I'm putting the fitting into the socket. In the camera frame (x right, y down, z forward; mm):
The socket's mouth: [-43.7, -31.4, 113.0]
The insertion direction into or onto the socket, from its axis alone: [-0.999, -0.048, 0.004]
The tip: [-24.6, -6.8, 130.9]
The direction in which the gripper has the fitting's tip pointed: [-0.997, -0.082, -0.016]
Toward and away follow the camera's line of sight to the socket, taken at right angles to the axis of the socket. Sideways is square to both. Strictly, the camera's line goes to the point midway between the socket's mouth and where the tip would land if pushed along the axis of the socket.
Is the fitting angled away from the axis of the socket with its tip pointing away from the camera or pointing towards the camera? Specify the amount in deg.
1 degree towards
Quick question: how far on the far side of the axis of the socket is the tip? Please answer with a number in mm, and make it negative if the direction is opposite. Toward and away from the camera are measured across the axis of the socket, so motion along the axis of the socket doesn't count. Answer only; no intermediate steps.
+14
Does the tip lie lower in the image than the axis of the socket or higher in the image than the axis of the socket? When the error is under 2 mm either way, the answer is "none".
lower
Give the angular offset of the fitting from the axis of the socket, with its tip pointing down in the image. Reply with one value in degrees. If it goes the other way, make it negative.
-2
